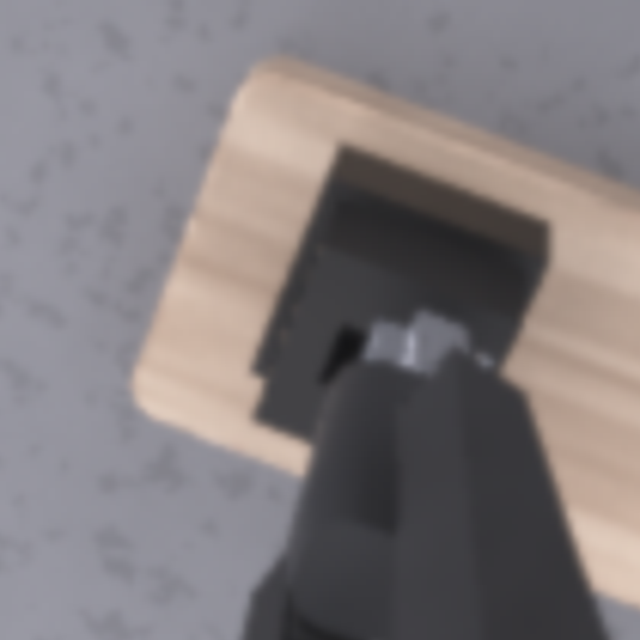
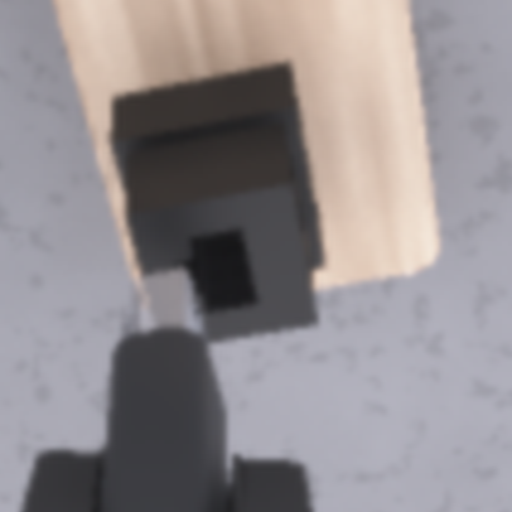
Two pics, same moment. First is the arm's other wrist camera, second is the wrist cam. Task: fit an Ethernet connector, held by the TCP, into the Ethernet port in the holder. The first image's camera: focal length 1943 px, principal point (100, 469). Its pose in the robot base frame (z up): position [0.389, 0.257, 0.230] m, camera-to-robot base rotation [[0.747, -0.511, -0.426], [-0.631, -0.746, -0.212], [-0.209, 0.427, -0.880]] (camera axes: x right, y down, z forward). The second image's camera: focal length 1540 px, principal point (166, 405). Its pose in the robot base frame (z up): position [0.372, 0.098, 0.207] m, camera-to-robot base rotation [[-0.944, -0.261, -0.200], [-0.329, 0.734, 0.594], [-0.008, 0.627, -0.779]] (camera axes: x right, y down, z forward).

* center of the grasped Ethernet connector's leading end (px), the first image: (423, 367)
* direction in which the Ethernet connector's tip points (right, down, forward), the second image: [0.01, -0.63, 0.78]
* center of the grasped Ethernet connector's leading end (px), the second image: (171, 309)
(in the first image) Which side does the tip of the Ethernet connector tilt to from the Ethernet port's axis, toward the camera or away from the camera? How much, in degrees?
0 degrees
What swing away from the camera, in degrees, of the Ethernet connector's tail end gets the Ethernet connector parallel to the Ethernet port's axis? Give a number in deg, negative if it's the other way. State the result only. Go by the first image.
0
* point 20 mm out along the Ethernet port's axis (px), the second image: (227, 364)
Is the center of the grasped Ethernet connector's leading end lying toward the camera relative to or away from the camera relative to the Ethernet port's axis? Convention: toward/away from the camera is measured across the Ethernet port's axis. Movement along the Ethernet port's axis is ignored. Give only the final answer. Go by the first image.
toward
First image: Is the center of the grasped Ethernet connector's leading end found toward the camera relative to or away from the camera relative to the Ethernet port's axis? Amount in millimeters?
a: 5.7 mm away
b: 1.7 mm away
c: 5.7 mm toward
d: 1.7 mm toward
c
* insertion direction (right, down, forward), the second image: [0.01, -0.63, 0.78]
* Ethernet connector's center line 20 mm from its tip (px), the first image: (410, 451)
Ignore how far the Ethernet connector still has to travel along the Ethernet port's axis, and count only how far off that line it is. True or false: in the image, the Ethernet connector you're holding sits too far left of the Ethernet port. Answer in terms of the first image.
False
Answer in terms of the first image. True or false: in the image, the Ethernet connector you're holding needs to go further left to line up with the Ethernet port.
True
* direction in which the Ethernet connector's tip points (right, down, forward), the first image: [0.21, -0.42, 0.88]
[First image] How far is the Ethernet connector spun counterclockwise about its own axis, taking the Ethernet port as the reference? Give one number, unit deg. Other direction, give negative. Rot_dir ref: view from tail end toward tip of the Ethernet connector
2
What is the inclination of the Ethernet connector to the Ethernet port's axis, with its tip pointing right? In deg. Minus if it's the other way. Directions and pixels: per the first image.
0
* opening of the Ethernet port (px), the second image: (223, 271)
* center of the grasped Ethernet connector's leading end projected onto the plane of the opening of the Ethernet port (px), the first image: (429, 330)
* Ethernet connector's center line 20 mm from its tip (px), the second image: (169, 410)
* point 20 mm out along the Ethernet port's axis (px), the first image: (366, 453)
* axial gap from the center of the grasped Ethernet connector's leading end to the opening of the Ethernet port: 10.1 mm
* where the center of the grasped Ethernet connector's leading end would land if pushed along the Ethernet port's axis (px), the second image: (171, 264)
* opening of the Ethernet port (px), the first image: (383, 373)
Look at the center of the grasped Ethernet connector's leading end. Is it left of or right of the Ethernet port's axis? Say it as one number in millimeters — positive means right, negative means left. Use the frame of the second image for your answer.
-6.8
